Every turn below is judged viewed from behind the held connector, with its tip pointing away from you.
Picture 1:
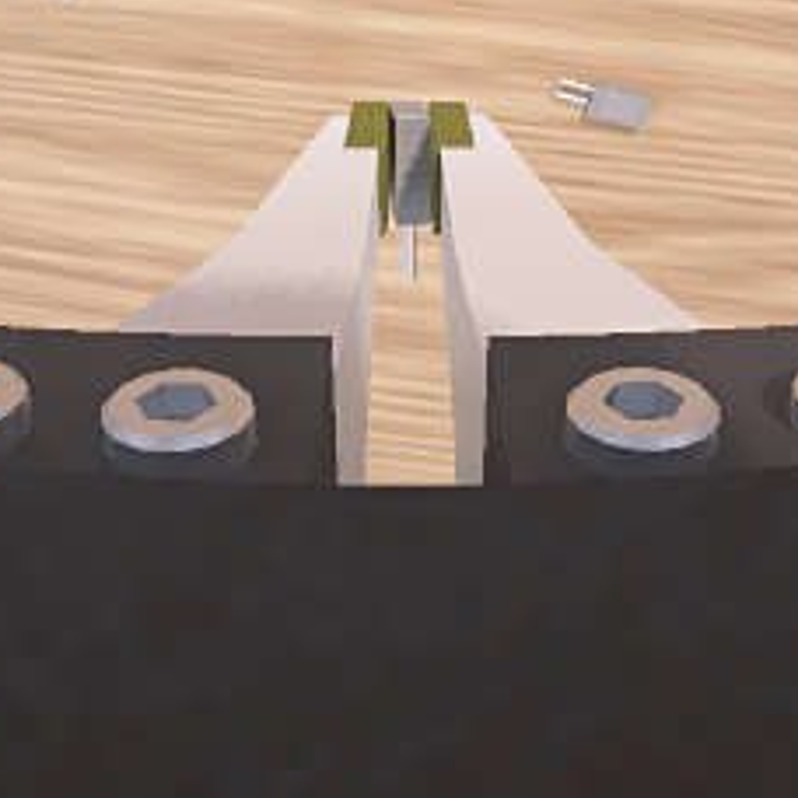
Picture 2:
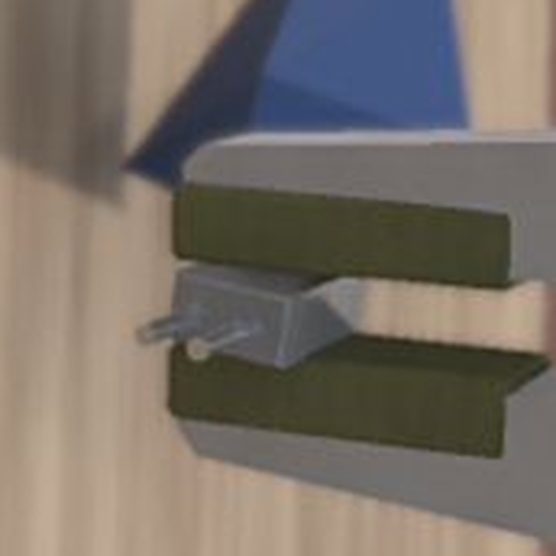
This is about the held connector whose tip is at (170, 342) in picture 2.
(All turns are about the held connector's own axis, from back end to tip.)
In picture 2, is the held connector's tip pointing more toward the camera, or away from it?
toward
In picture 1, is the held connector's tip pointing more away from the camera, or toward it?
away
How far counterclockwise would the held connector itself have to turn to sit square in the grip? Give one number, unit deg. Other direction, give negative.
-8
